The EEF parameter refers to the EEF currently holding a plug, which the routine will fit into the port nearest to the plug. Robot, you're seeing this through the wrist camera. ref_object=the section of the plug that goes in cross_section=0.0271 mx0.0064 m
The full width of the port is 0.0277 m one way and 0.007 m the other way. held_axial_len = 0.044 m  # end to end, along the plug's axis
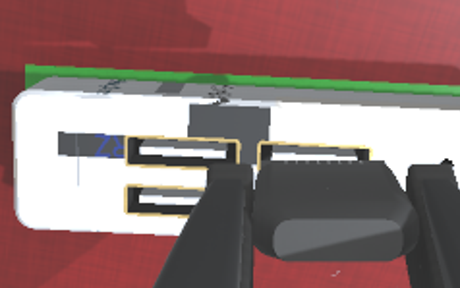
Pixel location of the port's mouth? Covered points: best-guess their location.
(314, 159)
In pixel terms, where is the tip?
(322, 173)
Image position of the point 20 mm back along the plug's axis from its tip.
(328, 199)
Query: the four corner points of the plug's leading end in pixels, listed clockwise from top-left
(261, 159), (384, 159), (383, 187), (261, 188)
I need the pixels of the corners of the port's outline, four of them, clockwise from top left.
(260, 143), (369, 148), (367, 175), (259, 170)
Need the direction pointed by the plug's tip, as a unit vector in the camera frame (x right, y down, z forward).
[0.00, -0.21, 0.98]
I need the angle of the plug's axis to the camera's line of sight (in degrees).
15
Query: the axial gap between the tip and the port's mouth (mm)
27.9
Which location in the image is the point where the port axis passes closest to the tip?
(320, 191)
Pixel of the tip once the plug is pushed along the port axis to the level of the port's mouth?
(316, 143)
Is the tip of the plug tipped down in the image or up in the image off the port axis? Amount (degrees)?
1° down
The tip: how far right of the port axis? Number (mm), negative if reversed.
+0.4
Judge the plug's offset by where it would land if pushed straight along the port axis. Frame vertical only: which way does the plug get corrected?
Toward the bottom
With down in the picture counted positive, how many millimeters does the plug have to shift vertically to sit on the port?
4.1 mm
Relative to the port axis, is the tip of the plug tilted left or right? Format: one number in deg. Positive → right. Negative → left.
0
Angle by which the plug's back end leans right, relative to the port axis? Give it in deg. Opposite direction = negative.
0
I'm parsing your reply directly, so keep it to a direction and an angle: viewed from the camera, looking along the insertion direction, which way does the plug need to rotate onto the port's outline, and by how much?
clockwise 3°
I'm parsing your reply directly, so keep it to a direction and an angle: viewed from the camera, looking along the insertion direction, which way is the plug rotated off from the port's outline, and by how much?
counterclockwise 3°
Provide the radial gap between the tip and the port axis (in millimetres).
4.1
